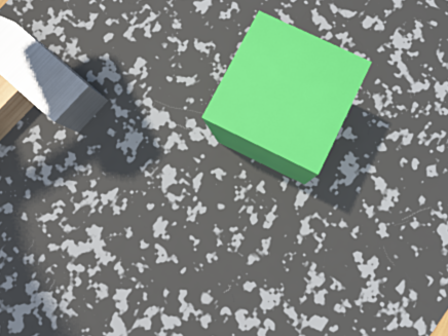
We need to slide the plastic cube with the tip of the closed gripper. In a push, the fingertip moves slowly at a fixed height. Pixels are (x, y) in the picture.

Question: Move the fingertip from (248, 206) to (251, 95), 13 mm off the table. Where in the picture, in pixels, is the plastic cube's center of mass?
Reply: (284, 107)

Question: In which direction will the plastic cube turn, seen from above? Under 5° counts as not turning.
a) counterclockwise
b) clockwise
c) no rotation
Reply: b
